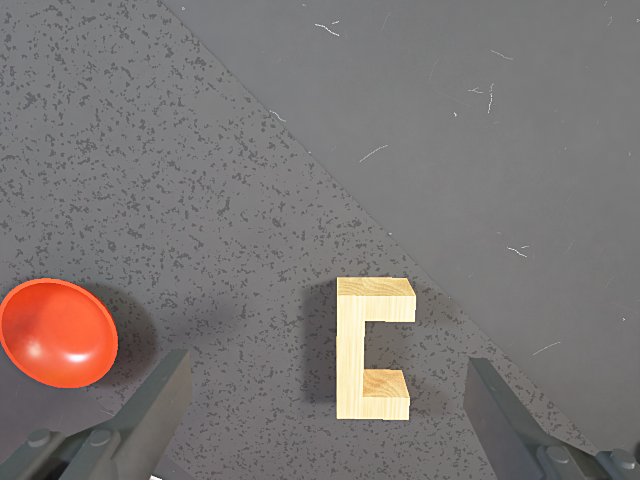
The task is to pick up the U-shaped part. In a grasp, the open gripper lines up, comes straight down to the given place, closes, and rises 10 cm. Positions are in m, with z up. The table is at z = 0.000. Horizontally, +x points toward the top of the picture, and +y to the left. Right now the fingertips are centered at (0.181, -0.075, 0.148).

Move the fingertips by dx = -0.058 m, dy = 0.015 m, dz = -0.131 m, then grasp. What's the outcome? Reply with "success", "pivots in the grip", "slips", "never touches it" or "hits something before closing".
success
